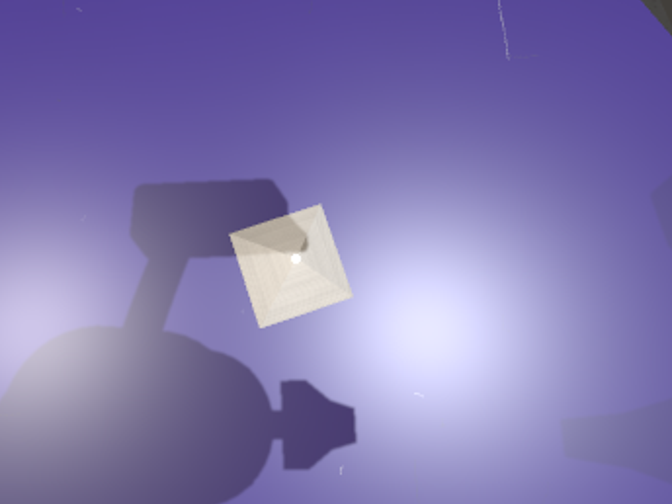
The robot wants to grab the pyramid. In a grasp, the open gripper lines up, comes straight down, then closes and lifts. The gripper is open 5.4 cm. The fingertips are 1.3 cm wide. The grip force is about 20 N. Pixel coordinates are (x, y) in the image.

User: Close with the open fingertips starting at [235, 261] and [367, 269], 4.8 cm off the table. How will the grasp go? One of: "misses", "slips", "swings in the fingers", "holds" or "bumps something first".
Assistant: misses
